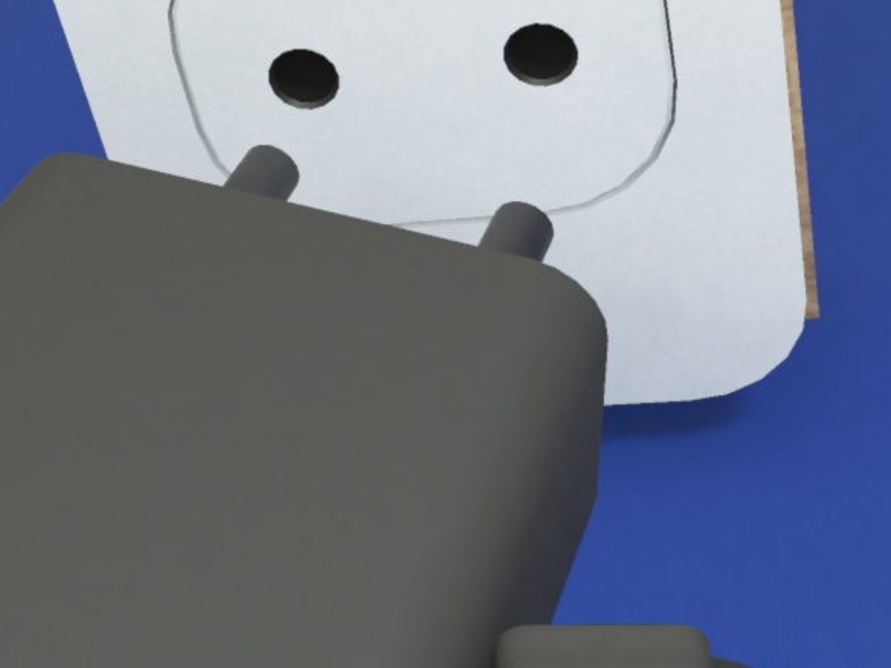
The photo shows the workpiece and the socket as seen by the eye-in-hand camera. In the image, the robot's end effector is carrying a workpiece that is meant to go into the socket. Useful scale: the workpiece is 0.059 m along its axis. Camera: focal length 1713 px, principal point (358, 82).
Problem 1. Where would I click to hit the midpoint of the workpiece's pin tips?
(397, 193)
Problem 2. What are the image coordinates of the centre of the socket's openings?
(420, 67)
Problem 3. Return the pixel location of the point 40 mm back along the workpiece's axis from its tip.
(129, 638)
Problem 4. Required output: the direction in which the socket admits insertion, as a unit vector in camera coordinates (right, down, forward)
[0.14, -0.55, 0.83]
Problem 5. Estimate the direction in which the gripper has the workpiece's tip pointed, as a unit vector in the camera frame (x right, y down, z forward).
[0.37, -0.54, 0.75]
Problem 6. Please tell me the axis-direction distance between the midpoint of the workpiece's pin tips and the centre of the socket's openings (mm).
16.0 mm
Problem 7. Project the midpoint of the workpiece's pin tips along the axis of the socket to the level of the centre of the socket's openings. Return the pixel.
(421, 70)
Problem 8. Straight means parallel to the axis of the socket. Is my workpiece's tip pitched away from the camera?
No.
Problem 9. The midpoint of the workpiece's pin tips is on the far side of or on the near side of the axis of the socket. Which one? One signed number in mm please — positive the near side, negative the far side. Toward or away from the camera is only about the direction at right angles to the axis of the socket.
-0.3
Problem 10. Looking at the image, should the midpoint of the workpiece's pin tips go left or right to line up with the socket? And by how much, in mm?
left, 0.1 mm
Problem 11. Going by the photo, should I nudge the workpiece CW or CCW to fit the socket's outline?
Nudge it 11° CCW.
